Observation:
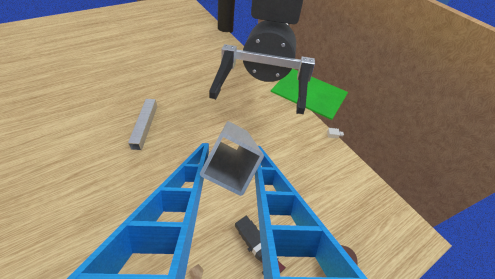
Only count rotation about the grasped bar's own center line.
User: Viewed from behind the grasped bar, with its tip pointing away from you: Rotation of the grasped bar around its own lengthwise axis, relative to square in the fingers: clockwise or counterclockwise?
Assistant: Clockwise

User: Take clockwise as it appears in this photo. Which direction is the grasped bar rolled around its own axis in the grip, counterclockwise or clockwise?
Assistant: Clockwise

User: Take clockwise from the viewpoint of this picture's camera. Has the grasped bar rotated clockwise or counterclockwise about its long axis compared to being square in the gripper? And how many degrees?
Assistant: 25° clockwise
